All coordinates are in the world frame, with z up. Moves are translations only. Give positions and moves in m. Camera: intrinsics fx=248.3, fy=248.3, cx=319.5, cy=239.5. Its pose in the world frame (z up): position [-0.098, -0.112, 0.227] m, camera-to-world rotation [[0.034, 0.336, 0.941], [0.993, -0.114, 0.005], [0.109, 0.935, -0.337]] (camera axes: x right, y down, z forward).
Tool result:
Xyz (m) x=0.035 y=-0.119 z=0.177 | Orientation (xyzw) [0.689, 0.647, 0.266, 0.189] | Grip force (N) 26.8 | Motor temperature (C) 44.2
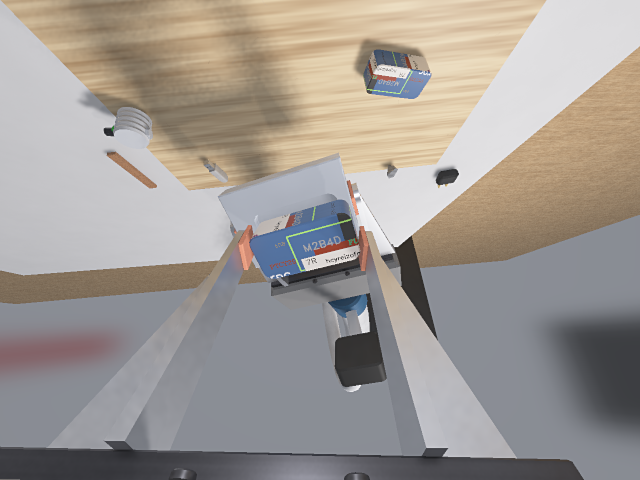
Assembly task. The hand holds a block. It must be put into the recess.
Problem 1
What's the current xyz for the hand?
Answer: x=0.035 y=-0.119 z=0.177
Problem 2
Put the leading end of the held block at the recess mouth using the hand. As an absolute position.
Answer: x=0.051 y=-0.124 z=0.165
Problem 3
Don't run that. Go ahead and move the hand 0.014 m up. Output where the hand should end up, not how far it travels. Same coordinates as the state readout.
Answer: x=0.035 y=-0.119 z=0.191
